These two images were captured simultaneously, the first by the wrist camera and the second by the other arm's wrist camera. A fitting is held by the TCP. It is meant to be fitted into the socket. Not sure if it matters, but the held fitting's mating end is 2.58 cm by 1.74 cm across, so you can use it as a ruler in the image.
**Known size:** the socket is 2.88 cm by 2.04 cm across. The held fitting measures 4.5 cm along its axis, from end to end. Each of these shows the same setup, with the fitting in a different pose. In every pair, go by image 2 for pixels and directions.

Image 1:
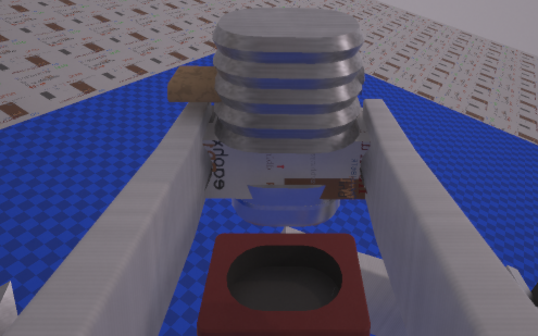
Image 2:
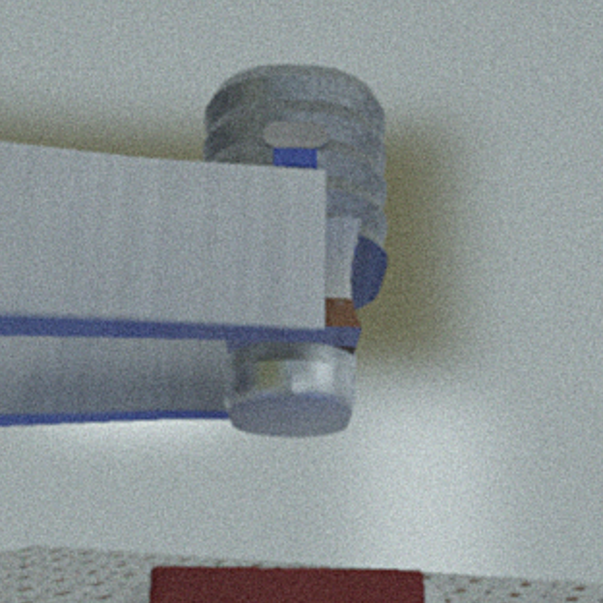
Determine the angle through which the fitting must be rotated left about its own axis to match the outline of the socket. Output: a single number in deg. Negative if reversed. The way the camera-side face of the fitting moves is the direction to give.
0
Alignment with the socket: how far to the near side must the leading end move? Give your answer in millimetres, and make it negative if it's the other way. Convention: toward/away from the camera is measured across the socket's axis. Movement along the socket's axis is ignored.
0
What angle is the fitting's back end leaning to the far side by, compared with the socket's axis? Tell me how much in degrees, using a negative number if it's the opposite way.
0
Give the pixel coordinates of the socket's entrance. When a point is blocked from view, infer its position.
(287, 574)
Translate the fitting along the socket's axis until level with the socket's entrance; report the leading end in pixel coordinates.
(287, 574)

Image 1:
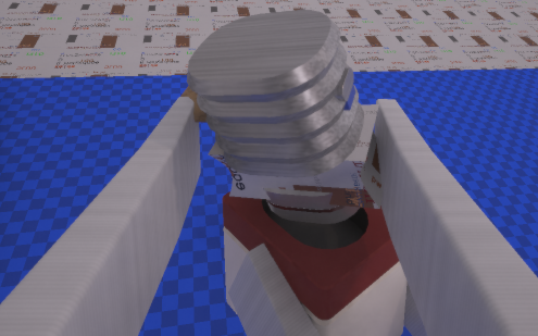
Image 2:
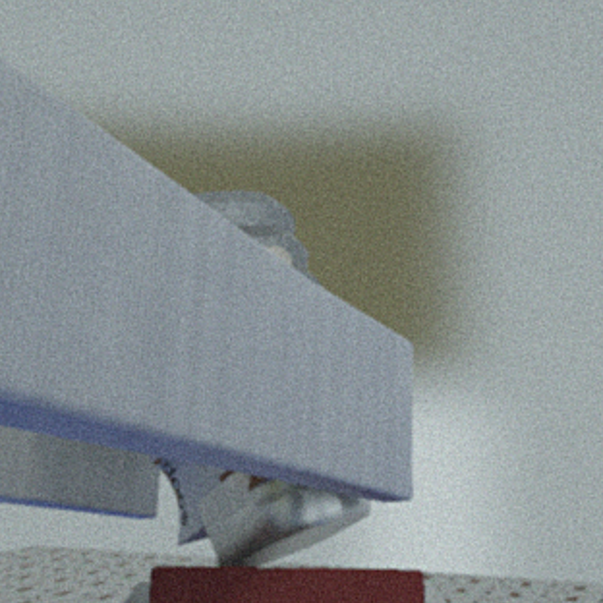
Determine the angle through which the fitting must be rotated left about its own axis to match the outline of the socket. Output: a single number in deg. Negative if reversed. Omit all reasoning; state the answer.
28
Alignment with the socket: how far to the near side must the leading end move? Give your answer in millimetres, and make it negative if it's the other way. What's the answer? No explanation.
0
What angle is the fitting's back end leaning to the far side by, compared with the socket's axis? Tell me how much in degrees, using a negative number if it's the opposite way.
2
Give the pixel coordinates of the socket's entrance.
(287, 574)
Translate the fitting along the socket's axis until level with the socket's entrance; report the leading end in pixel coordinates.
(295, 574)

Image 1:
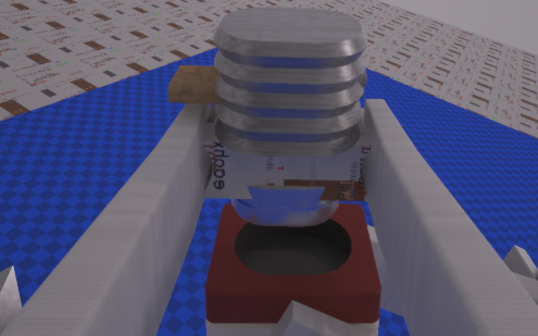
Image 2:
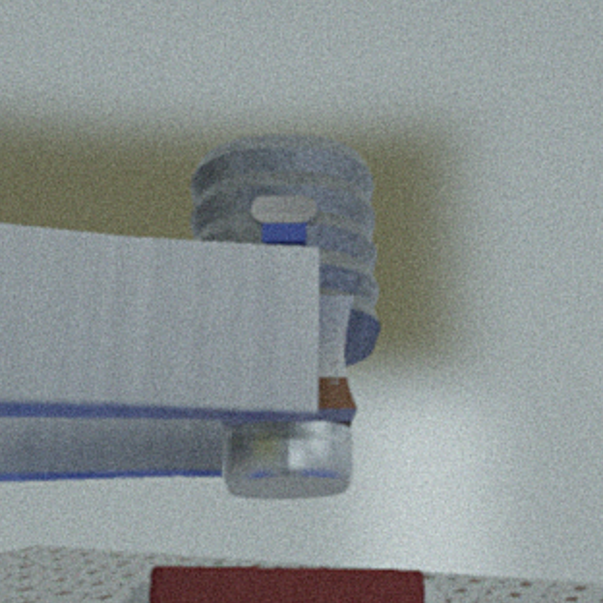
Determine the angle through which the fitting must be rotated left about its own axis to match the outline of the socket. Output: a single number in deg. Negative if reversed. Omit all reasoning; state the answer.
0
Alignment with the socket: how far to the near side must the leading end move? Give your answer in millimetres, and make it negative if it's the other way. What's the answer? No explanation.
2
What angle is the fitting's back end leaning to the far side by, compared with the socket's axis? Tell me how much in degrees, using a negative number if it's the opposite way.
-1
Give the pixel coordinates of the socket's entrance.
(287, 574)
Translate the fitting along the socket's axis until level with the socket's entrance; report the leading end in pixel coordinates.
(286, 575)

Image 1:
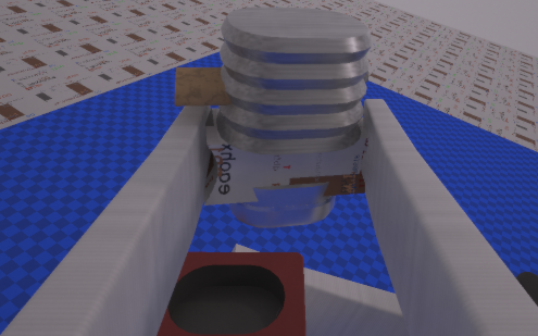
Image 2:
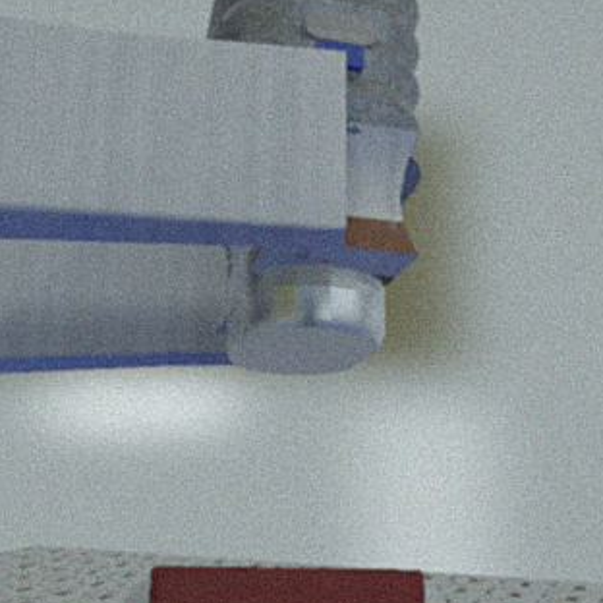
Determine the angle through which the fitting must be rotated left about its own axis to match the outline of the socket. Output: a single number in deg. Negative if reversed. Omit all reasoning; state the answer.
12
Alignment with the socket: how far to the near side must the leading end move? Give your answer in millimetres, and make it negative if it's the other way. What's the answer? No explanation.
-13
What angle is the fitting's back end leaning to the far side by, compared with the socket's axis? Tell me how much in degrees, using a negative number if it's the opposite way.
-4
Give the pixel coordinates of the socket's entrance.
(287, 574)
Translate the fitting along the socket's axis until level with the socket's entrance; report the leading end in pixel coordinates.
(298, 569)

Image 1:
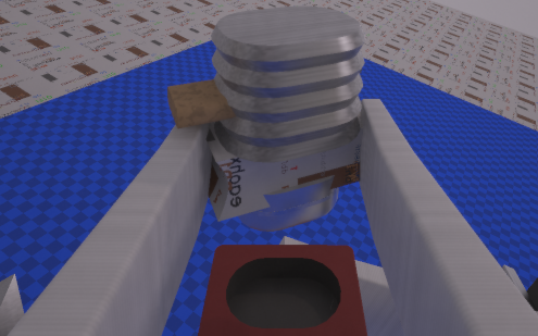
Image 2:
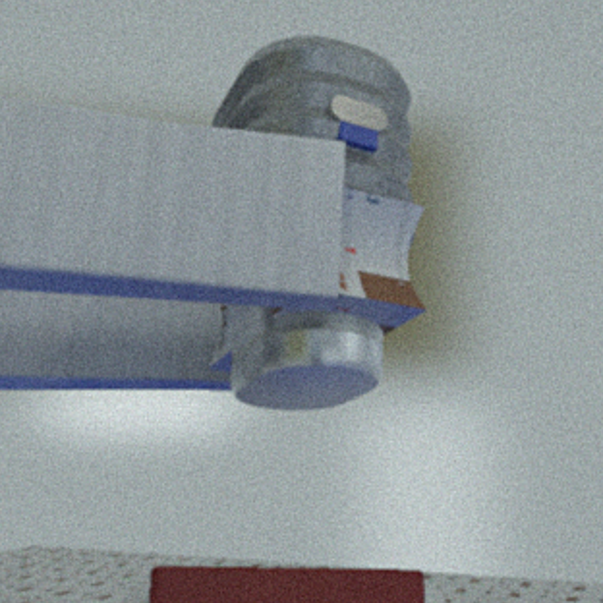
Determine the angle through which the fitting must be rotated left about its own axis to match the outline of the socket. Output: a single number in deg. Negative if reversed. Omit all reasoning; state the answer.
23
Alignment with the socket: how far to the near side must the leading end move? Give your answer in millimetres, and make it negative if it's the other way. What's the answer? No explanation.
0
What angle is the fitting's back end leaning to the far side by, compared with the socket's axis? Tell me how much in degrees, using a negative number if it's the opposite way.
0
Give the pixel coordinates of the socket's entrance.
(287, 574)
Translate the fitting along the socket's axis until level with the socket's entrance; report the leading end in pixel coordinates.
(301, 574)

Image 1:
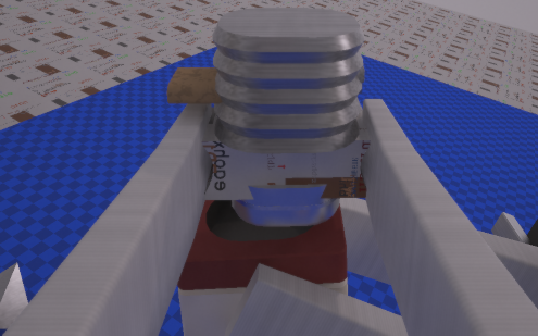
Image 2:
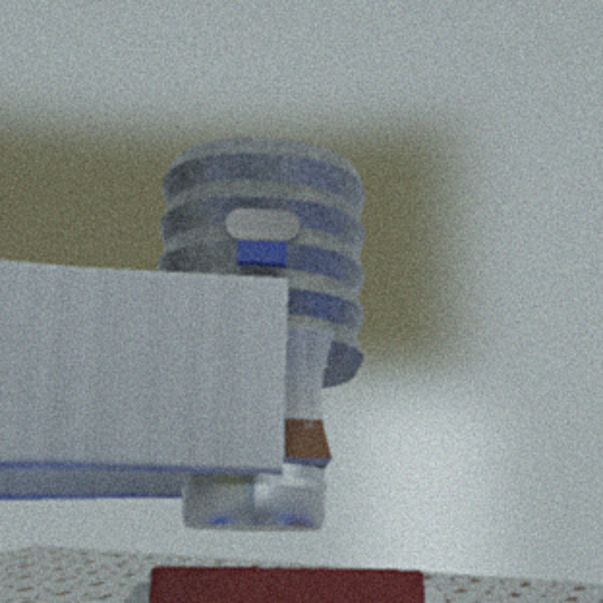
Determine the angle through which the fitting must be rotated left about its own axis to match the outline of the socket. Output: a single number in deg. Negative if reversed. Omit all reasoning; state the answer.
2
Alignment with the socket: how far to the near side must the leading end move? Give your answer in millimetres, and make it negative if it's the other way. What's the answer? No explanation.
-6
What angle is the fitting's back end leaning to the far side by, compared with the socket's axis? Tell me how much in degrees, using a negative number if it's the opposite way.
-4
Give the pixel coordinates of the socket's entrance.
(287, 574)
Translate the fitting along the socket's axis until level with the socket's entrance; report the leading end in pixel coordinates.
(252, 571)
